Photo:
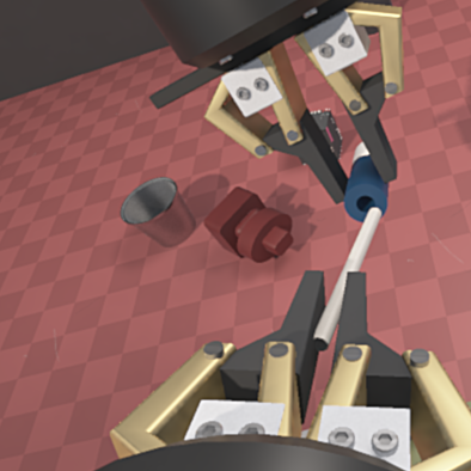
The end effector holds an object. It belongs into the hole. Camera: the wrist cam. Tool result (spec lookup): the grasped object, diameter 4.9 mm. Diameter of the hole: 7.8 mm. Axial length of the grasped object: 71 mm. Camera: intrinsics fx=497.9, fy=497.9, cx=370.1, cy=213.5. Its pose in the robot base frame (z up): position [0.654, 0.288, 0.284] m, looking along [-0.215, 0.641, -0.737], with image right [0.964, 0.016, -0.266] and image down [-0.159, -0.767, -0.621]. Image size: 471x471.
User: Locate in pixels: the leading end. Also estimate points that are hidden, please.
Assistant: [375, 213]
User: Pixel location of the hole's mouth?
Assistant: [365, 204]
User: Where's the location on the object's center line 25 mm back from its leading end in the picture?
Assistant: [360, 248]
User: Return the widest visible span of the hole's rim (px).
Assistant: 19
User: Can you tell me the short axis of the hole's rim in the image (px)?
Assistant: 17
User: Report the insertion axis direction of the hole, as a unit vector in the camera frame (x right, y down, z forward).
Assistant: [0.06, -0.49, 0.87]
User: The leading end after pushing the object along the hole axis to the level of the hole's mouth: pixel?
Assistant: [376, 199]
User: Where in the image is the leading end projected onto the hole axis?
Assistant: [363, 217]
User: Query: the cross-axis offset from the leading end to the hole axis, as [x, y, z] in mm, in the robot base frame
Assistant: [-4.8, -0.6, -0.7]
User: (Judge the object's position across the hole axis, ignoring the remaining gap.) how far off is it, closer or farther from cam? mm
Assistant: closer, 2.5 mm
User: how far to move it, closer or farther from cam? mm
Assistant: farther, 2.5 mm
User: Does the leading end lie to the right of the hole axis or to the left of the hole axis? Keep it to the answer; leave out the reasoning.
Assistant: Right
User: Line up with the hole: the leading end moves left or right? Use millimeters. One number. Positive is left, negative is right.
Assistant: 4.2
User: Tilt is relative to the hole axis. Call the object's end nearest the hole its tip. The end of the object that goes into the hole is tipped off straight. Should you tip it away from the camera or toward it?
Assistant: away
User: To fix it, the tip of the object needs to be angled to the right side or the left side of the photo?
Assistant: It needs to be angled to the left side.
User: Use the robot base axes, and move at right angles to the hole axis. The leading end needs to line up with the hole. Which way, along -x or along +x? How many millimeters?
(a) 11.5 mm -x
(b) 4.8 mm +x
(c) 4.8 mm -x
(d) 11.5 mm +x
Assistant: c
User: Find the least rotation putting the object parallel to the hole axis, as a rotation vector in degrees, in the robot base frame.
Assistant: [2, 3, 8]
